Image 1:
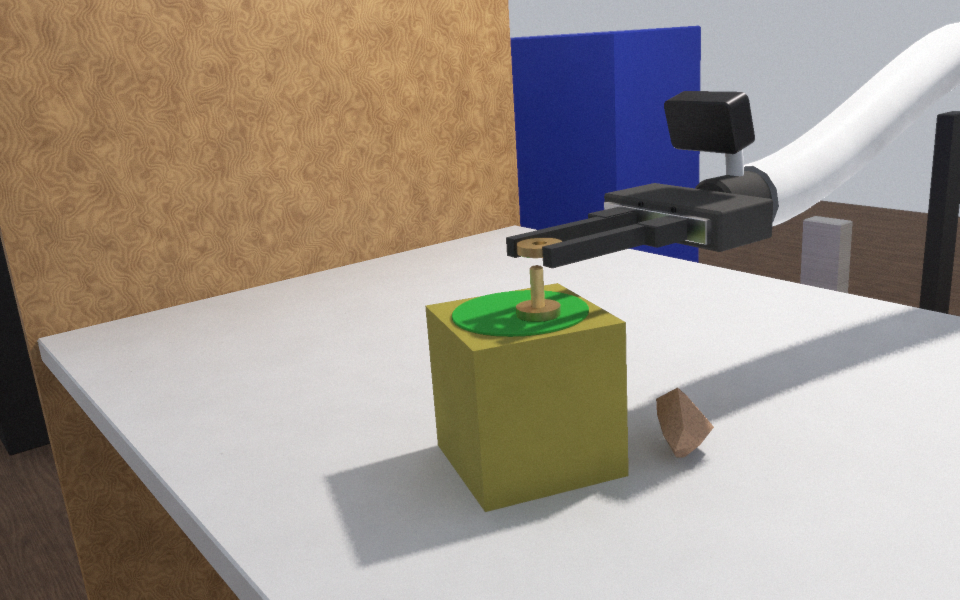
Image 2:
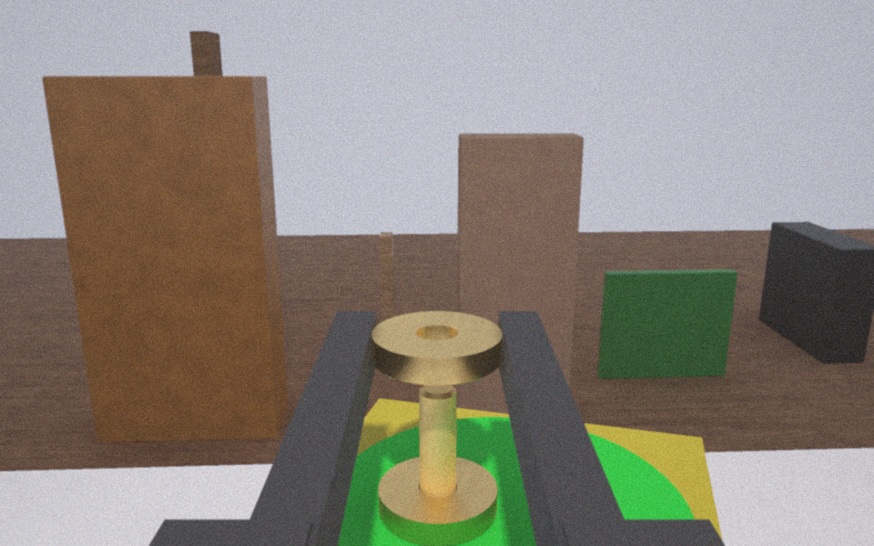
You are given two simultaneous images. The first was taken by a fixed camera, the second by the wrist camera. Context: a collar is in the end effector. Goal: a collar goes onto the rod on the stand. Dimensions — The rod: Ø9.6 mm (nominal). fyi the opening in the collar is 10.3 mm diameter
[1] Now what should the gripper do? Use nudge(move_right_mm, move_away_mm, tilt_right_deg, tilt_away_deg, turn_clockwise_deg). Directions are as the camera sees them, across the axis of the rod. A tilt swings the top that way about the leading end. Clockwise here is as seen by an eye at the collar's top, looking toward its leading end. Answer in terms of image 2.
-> nudge(0.2, 3.6, 0, 0, 0)
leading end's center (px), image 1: (539, 252)
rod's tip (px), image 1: (536, 266)
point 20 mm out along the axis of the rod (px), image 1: (534, 238)
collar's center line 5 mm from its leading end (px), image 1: (539, 245)
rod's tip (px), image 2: (437, 387)
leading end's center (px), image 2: (437, 358)
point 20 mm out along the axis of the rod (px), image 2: (437, 313)
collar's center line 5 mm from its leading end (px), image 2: (437, 339)
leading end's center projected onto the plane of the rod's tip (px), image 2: (437, 393)
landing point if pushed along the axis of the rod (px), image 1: (540, 265)

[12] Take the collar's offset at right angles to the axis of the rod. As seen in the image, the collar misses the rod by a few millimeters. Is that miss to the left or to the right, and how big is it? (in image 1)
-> To the right, 3 mm

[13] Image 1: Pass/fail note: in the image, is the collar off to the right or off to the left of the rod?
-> Off to the right
